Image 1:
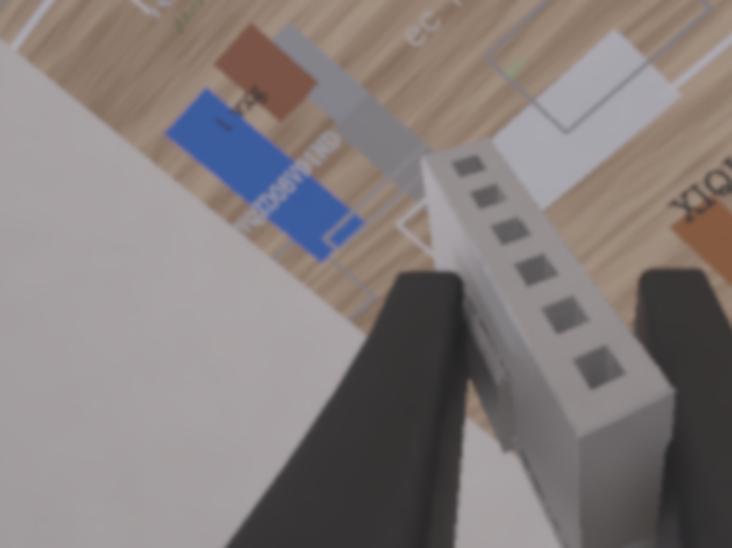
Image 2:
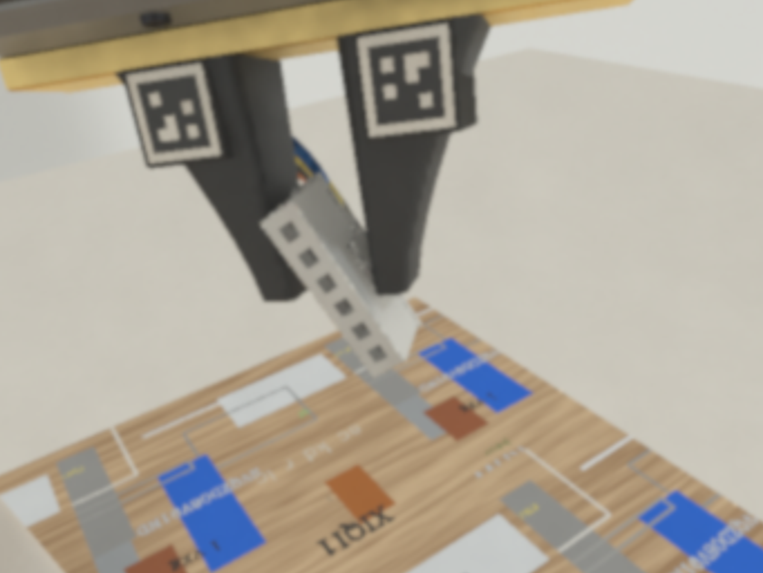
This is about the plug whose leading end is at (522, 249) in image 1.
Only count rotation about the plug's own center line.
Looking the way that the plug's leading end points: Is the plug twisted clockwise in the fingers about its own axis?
Yes
